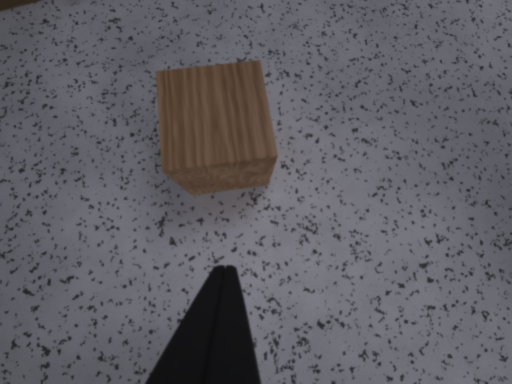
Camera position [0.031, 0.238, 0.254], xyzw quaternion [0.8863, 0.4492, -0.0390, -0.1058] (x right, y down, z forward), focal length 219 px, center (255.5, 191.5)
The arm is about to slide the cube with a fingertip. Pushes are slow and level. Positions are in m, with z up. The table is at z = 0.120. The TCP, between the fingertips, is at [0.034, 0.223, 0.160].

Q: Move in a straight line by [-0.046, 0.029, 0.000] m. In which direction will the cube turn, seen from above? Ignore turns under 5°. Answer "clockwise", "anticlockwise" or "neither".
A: neither
